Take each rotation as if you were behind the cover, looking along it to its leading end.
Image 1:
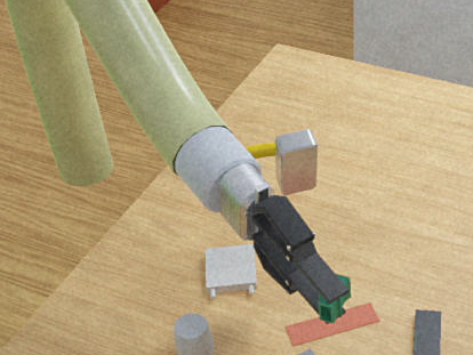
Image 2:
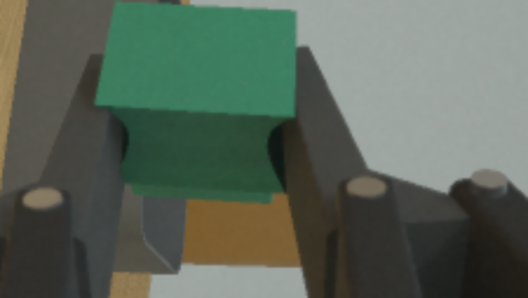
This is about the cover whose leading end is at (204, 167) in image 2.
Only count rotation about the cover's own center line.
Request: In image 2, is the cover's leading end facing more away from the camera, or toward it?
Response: Away
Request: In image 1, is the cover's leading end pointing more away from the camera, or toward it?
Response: Toward
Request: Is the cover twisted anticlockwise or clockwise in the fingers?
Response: Clockwise
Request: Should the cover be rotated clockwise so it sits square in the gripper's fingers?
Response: No
